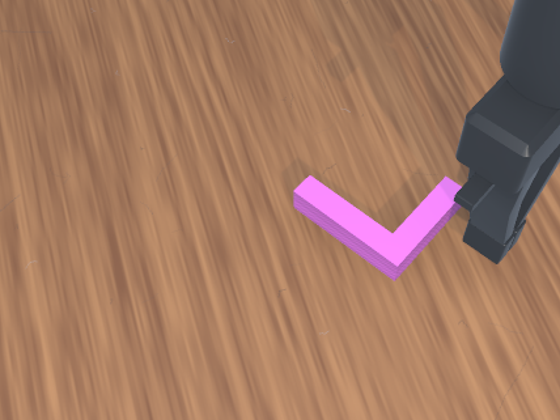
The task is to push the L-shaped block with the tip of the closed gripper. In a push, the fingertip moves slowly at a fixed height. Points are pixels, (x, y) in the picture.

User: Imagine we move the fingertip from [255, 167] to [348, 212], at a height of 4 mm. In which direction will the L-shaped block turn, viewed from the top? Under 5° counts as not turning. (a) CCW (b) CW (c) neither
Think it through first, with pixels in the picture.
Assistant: In the picture, it goes mostly right.
The center of mass is at [382, 224]. Projected to the push's height, it's at [381, 228].
The push's line passes through the center of mass.
Pushing right, through the center of mass, slides it with almost no turn.
Answer: c
